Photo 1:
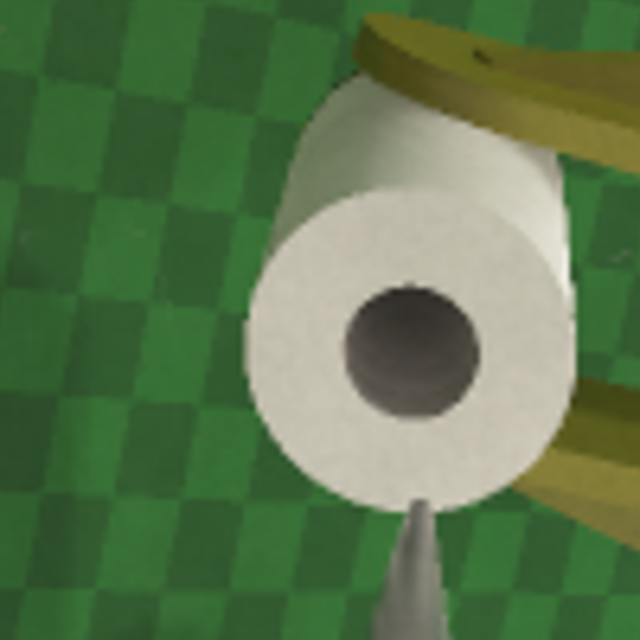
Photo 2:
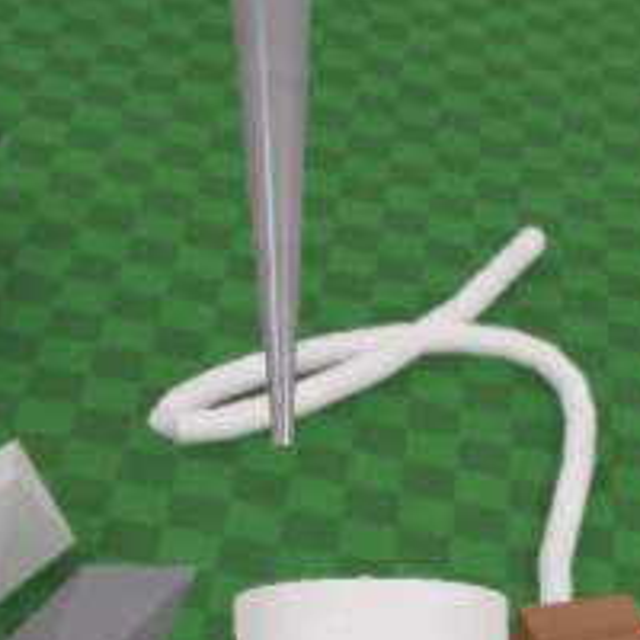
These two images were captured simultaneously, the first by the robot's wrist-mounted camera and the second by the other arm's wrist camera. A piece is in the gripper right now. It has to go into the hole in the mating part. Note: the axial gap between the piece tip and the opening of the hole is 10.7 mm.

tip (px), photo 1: [420, 510]
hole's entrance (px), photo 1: [411, 353]
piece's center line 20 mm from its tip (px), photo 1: [409, 623]
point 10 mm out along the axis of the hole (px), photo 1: [407, 396]
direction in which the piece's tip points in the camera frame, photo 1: [-0.05, -0.43, 0.90]
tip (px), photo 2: [282, 447]
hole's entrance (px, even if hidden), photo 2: [371, 601]
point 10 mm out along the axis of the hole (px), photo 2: [369, 465]
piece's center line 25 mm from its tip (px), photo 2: [273, 91]
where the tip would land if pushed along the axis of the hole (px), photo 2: [285, 596]
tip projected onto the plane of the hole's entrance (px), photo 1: [424, 459]
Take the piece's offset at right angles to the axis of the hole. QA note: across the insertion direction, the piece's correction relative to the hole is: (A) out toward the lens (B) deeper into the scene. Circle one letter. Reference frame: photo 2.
B
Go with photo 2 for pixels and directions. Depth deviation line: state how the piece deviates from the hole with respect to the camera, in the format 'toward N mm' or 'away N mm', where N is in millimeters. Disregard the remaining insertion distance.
toward 2 mm
